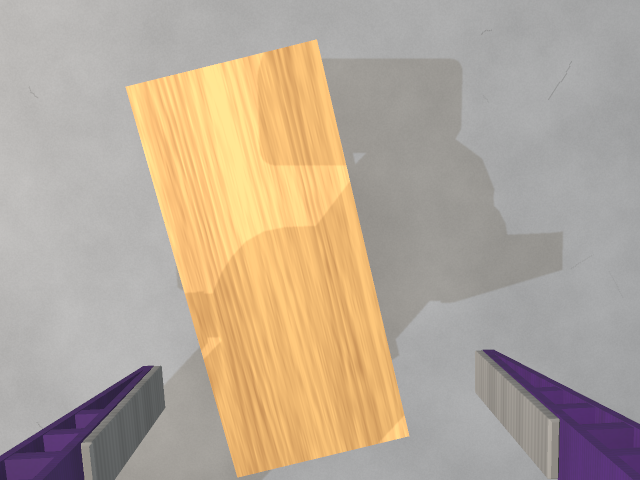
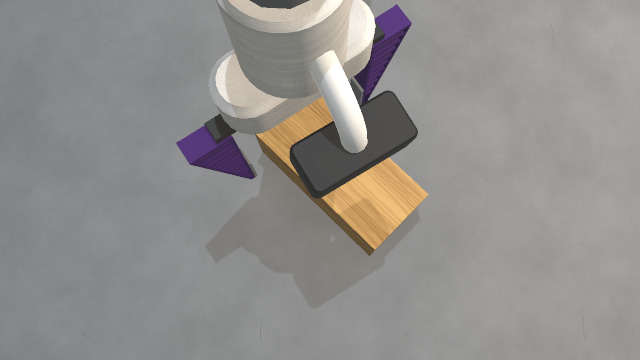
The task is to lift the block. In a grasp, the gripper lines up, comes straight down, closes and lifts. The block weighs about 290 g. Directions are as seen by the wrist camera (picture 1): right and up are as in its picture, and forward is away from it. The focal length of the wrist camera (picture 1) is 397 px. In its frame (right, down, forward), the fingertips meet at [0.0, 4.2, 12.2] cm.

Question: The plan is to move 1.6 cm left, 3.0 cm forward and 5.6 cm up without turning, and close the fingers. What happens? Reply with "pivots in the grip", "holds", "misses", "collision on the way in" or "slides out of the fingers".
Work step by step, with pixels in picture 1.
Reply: Open fingertips: [152, 210] and [400, 200]
Their height above the table: 3.5 cm
Way in: clear.
The fingers overlap it by 2.2 cm from their tips.
Width at the pads: 6.4 cm
Once gripped, the pads press on it about 10° from head-on.
Weight: about 290 g
Center of mass: [281, 257], 2.1 cm horizontally from the middle of where it's gripped
The pads can hold that.
Answer: holds
